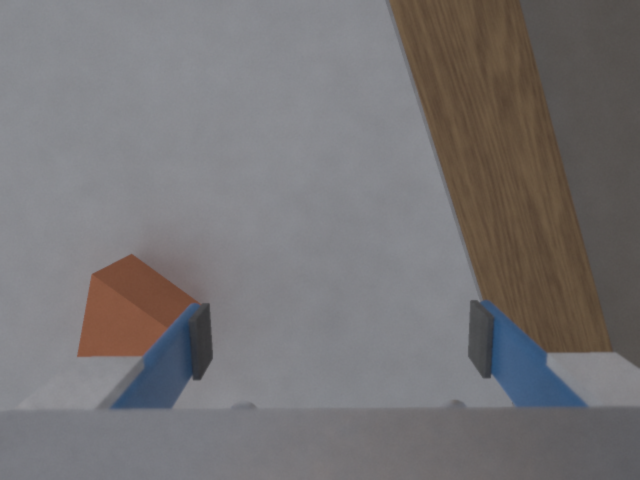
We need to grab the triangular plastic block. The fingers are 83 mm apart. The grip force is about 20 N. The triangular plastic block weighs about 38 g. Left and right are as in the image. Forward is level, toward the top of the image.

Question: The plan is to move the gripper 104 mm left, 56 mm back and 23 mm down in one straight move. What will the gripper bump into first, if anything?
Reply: Nothing

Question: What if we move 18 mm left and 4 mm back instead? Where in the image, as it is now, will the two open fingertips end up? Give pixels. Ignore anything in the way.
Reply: [157, 343] and [411, 340]

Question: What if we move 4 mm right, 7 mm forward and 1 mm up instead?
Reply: [223, 310] and [484, 308]

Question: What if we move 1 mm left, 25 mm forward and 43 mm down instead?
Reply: [233, 233] and [438, 230]
